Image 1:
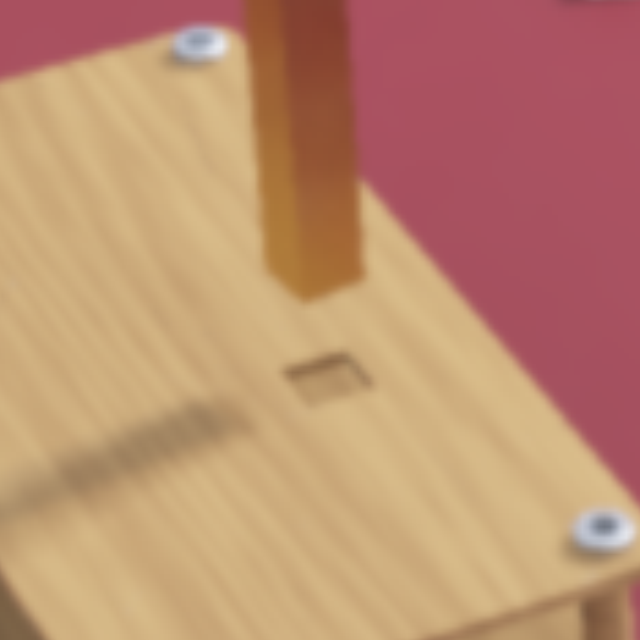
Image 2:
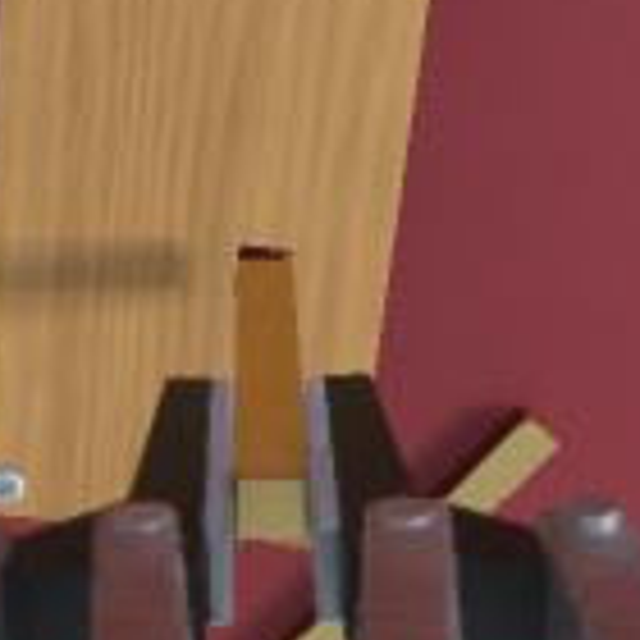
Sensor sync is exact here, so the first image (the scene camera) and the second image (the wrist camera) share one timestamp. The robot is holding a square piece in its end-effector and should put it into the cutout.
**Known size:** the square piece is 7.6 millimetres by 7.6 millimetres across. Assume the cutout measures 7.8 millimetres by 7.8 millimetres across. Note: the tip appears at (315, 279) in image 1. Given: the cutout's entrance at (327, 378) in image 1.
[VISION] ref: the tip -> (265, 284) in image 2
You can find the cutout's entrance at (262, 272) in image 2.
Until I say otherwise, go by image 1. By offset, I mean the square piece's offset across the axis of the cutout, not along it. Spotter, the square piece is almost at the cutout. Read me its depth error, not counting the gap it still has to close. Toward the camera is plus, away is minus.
-1.6 mm

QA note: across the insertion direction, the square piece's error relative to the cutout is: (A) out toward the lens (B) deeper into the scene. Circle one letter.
B
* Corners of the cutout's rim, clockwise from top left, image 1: (278, 369), (346, 349), (377, 387), (308, 408)
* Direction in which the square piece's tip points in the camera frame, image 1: [0.01, 0.77, 0.63]
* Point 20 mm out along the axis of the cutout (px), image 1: (315, 216)

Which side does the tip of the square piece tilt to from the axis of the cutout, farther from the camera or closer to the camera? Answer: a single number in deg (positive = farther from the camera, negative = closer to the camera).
0
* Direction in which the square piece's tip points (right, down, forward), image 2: [0.04, -0.33, 0.94]
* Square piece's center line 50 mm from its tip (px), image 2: (268, 420)
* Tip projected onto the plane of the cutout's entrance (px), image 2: (265, 262)
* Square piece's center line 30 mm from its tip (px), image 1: (296, 27)
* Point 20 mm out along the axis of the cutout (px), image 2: (263, 314)
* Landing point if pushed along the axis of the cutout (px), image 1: (322, 369)

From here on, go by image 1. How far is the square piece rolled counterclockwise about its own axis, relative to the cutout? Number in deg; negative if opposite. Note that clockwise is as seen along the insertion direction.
8
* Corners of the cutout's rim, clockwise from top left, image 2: (239, 244), (292, 250), (285, 300), (233, 294)
